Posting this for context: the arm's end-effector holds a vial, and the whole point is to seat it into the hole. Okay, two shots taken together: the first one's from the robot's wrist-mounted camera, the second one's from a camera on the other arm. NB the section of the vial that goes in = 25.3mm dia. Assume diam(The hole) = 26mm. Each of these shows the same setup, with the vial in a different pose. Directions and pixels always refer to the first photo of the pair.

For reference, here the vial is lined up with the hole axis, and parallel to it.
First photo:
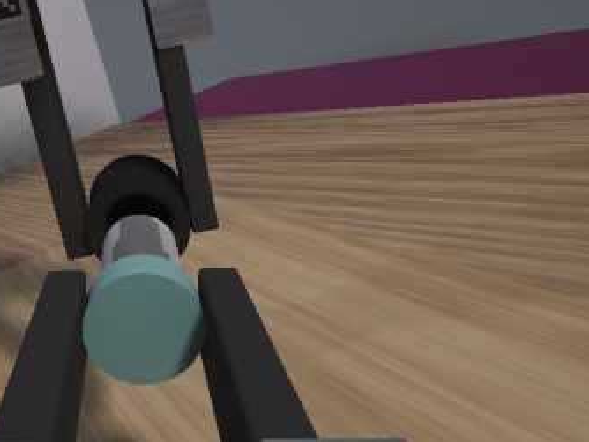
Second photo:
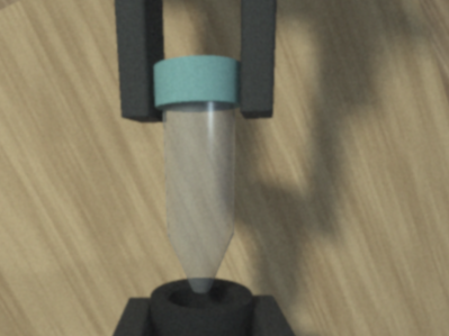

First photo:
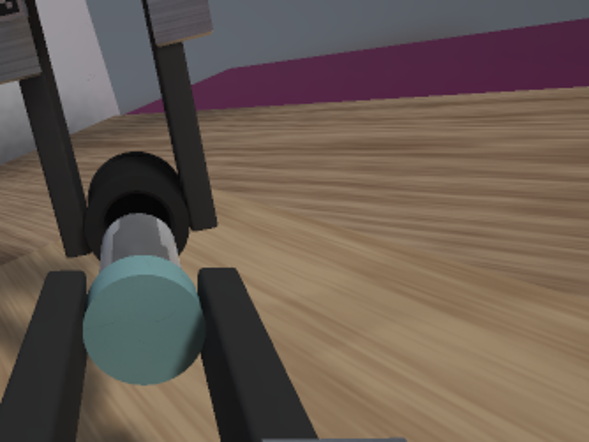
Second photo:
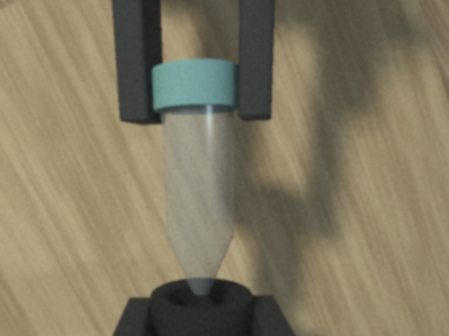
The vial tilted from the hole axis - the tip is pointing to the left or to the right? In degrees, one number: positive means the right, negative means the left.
0
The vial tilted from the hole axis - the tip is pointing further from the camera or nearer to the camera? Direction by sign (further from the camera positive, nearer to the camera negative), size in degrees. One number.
0
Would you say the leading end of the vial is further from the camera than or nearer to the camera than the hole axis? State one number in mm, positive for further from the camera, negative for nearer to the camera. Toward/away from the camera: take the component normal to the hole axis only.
-0.1
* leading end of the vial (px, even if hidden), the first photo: [137, 227]
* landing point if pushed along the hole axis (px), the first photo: [137, 227]
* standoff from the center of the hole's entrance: 0.6 mm

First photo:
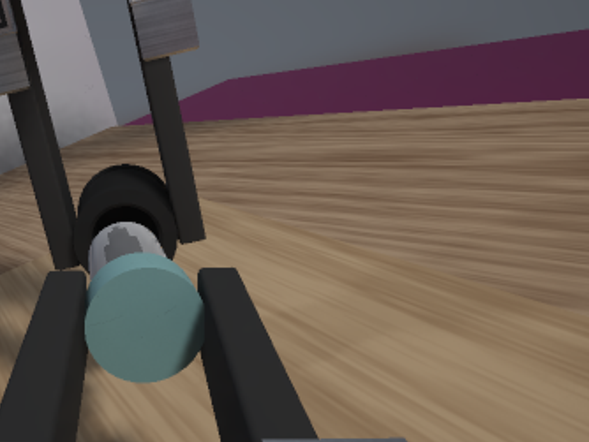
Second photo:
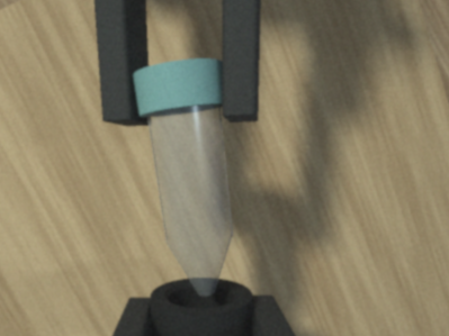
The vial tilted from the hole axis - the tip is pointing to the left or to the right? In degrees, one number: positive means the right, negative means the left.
-5
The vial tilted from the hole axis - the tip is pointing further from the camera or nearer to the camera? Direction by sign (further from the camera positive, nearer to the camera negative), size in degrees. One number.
4
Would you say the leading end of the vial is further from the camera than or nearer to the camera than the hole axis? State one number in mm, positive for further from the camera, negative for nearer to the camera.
0.1
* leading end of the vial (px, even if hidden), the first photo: [119, 240]
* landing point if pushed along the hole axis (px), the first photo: [119, 239]
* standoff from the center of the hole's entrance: 0.5 mm

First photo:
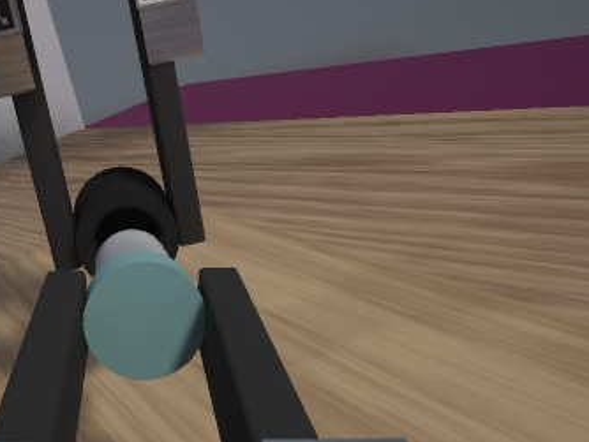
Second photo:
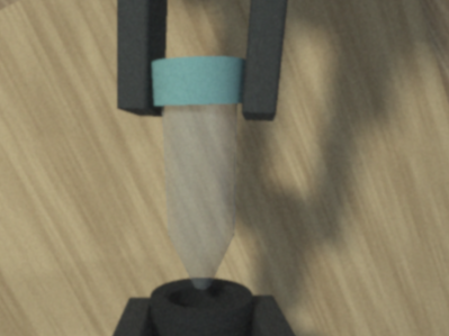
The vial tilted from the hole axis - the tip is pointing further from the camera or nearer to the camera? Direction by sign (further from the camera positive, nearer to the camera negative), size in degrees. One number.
7
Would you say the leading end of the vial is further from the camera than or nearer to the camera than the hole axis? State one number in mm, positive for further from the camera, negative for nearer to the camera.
3.3
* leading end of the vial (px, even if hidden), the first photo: [128, 251]
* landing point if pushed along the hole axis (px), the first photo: [128, 249]
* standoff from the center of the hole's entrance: 2.2 mm

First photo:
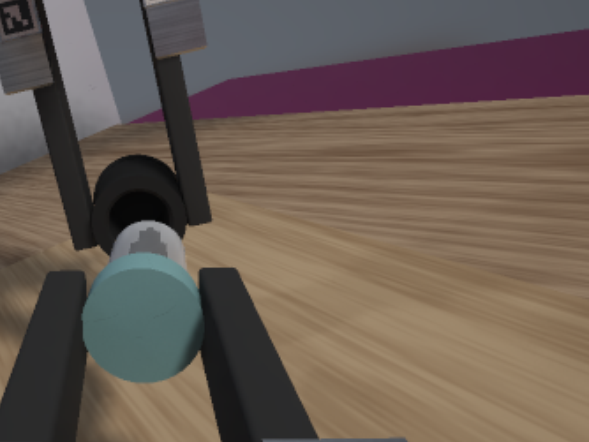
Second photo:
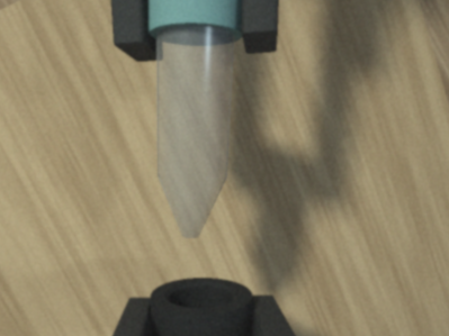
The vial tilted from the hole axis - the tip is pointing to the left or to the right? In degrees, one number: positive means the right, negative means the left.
3
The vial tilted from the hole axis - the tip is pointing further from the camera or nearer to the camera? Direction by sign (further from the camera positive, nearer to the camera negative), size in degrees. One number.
3
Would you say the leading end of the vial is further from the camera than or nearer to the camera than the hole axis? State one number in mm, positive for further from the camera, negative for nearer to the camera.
-0.1
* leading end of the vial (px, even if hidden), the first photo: [149, 238]
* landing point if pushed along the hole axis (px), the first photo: [148, 220]
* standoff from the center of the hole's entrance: 23.3 mm

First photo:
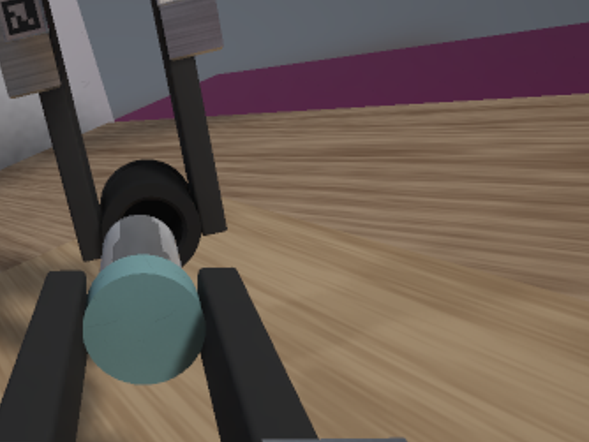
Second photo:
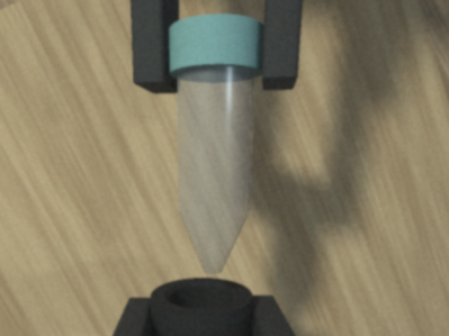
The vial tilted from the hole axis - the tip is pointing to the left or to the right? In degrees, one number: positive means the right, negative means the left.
1
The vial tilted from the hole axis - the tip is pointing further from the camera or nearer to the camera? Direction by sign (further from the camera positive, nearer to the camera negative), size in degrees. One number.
1
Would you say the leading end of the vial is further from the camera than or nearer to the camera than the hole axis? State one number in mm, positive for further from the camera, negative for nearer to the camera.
-5.1
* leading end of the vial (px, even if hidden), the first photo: [138, 229]
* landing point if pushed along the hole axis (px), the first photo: [137, 221]
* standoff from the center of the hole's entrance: 10.8 mm
